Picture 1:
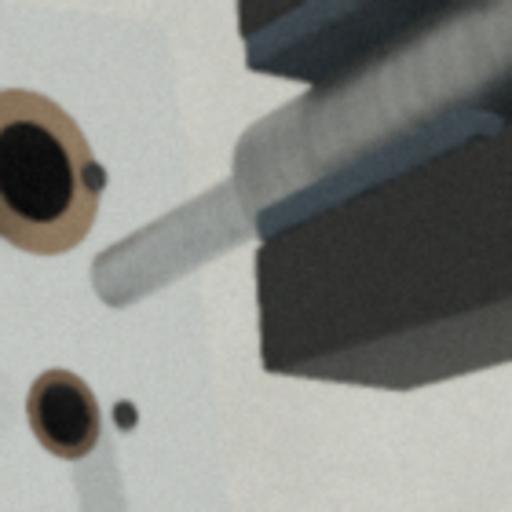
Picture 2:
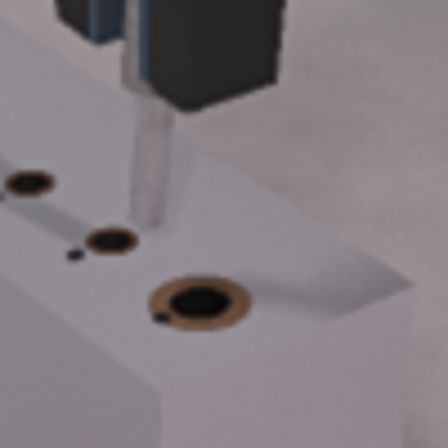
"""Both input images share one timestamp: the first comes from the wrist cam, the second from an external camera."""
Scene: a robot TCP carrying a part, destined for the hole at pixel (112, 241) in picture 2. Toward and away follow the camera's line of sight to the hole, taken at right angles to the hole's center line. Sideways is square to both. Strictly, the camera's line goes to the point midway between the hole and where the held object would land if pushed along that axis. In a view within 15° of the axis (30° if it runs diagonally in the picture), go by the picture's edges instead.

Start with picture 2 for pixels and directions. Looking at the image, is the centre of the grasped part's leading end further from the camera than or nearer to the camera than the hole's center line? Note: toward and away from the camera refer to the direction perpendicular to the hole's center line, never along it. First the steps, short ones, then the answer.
Picture 2: tip at (146, 224), hole at (112, 241)
Picture 1: tip at (110, 282), hole at (63, 414)
Let g be the gap along the axis, d the offset away from picture 2's camera, and s the offset to the right in picture 2
s ≈ 3.7 mm
In picture 2 it looks 1.8 mm out along the axis: 0.84 g + 0.54 d = 1.8
In picture 1 it looks 5.9 mm out along the axis: 0.64 g - 0.64 d - 0.43 s = 5.9
Solving: g = 5.9 mm, d = -5.8 mm
So: nearer

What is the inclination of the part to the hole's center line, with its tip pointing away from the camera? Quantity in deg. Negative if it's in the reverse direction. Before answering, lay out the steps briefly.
Tip at (146, 224)
10 mm back along its center line: (153, 145)
If it were straight, that would be at (148, 146)
The difference has a component of 0.7 px further from the camera
At about 4.84 px/mm, that's 0.7 / 4.84 = 0.1 mm
Its tail end leans asin(0.1 / 10) = 1° that way, so its tip points nearer to the camera
So: -1
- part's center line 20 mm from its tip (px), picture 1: (307, 171)
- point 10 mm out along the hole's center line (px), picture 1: (157, 372)
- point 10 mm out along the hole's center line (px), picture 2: (113, 165)
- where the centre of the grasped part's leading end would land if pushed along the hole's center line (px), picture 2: (145, 269)
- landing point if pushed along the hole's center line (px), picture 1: (56, 309)
